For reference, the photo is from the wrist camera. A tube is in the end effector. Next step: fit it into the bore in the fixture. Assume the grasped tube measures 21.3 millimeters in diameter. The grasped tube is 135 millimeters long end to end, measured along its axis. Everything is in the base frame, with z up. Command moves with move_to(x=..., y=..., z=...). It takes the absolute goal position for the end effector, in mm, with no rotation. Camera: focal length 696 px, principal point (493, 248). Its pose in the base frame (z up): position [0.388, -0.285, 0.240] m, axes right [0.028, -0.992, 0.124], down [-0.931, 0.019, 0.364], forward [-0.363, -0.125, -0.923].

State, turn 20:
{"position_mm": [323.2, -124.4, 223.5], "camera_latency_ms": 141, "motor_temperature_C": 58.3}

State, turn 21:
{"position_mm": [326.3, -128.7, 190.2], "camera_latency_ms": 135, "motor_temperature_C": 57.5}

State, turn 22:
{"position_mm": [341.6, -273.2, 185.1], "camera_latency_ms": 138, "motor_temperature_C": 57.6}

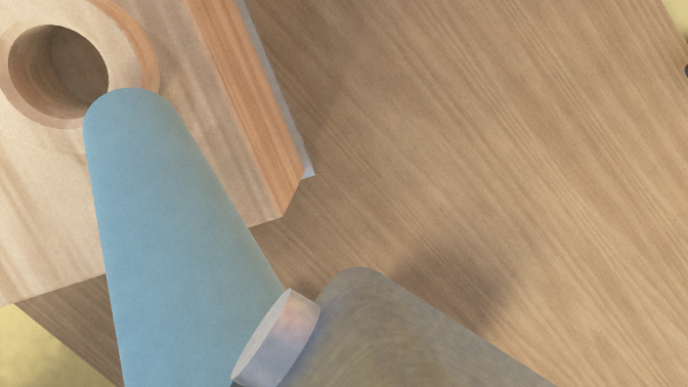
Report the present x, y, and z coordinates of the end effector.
[341.6, -273.2, 185.1]

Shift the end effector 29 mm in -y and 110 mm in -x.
move_to(x=231.6, y=-302.2, z=185.1)
